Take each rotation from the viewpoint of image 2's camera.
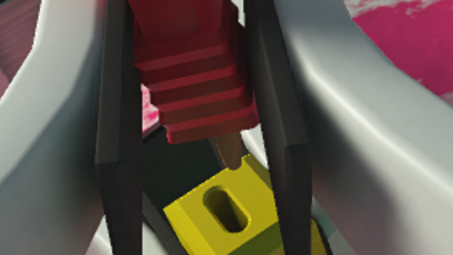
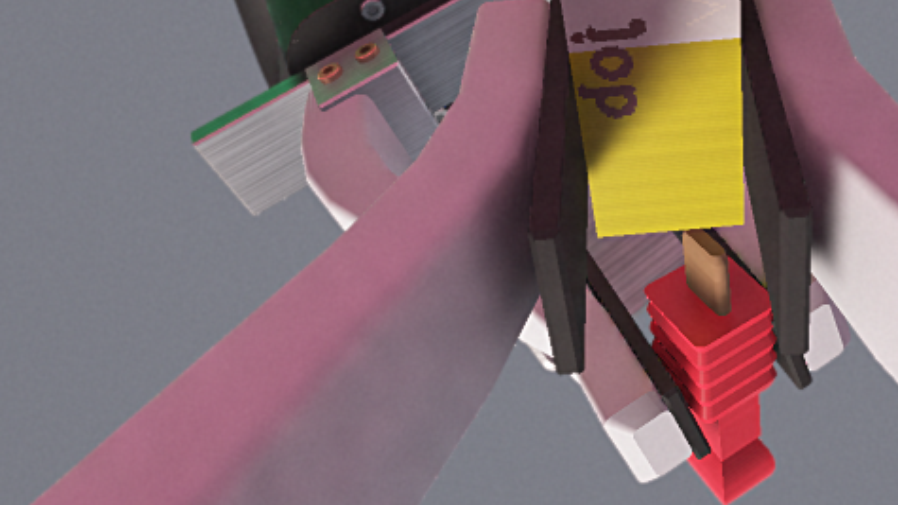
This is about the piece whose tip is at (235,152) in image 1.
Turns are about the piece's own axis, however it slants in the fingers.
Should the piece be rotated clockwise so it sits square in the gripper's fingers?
yes
